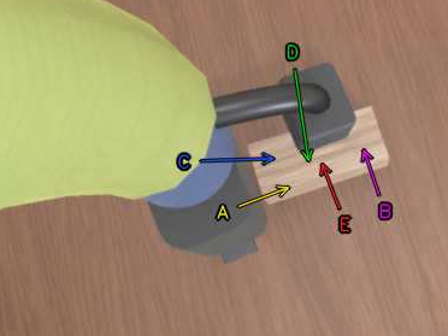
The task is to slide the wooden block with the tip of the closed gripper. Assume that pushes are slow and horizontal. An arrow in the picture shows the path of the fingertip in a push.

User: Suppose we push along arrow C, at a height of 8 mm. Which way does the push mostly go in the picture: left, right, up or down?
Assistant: right

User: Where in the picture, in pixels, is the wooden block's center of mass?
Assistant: (319, 155)

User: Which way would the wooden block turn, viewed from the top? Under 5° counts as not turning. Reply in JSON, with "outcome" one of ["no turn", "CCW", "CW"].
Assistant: {"outcome": "no turn"}
